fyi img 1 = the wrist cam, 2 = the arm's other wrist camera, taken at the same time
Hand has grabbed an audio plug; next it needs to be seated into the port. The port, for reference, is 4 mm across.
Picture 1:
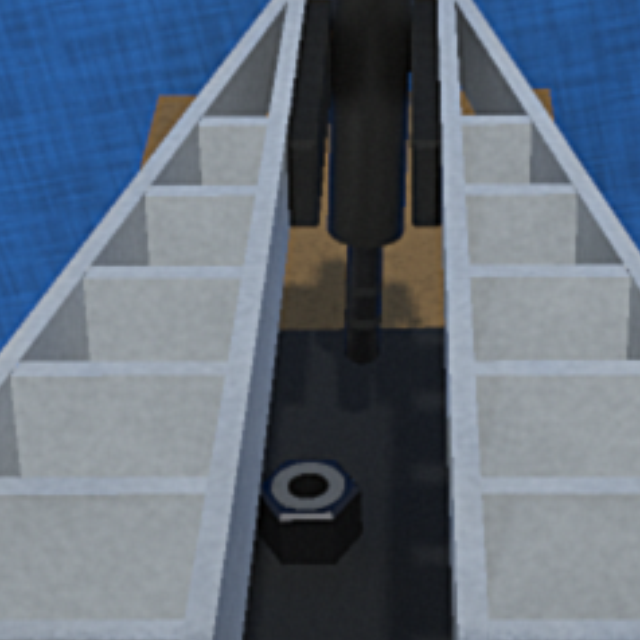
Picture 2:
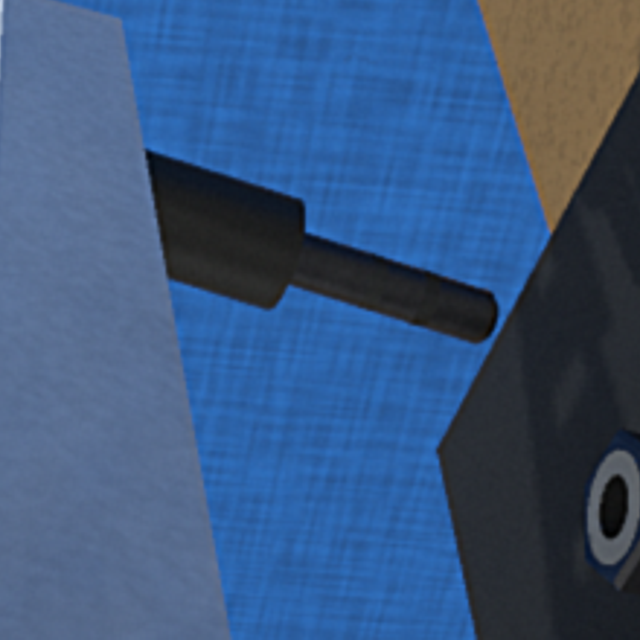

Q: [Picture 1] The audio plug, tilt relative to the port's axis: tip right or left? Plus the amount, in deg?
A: 4° left
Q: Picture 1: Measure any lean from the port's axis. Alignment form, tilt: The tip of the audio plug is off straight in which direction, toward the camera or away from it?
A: The tip is off straight by 3° toward the camera.
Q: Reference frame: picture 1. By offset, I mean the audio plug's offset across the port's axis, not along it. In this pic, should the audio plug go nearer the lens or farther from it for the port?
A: Nearer
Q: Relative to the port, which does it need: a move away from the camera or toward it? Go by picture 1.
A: toward
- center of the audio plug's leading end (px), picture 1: [361, 357]
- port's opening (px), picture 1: [308, 486]
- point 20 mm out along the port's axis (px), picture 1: [297, 308]
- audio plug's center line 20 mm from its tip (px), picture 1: [367, 172]
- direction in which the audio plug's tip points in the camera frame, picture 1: [-0.03, 0.92, 0.39]
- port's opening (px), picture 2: [614, 507]
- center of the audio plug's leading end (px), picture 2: [490, 320]
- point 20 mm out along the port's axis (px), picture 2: [303, 438]
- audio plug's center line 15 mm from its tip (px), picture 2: [267, 249]
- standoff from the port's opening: 8.6 mm
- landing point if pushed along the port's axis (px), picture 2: [617, 349]
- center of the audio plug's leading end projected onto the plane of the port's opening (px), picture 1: [364, 429]
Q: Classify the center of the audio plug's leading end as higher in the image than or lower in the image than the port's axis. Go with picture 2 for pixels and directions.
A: higher
